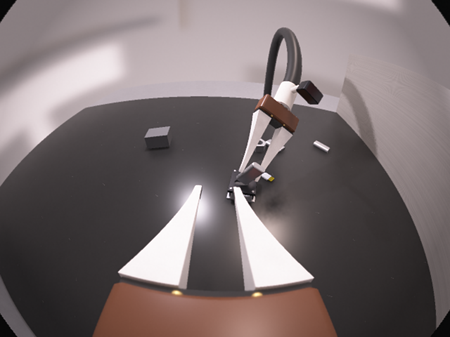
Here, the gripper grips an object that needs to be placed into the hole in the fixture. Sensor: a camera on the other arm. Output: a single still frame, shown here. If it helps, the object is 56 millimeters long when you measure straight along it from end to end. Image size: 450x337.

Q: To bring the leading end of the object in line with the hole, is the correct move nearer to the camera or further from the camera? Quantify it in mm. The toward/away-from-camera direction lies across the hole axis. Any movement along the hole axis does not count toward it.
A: Hard to tell from this view: probably between 4.0 mm nearer and 9.0 mm further. A closer look or another angle would help.
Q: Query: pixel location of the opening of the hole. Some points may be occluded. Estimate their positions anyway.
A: (241, 182)
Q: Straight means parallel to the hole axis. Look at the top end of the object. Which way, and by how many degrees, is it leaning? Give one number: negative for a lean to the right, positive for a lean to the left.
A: -31°
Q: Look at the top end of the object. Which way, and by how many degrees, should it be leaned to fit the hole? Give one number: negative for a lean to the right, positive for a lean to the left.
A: +31°
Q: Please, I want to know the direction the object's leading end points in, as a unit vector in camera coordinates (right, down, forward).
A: [-0.48, 0.47, 0.74]
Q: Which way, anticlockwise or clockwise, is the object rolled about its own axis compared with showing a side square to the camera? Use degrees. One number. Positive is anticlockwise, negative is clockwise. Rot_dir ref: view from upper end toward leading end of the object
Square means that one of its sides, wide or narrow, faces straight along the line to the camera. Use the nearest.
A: 32
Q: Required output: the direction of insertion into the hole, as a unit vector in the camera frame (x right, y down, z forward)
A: [0.00, 0.75, 0.66]
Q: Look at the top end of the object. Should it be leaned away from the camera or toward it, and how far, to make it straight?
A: Away from the camera, 12 degrees
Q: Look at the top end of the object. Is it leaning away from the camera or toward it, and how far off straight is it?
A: Toward the camera, 12 degrees
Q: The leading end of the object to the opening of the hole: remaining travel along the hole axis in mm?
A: Unclear from this far: roughly 0 to 23 mm. A closer look would settle it.
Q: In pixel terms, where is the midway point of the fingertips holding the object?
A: (248, 176)
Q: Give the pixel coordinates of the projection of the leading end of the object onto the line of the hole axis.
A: (242, 179)
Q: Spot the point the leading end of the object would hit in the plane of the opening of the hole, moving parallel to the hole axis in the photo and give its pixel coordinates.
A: (241, 183)
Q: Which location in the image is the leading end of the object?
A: (241, 180)
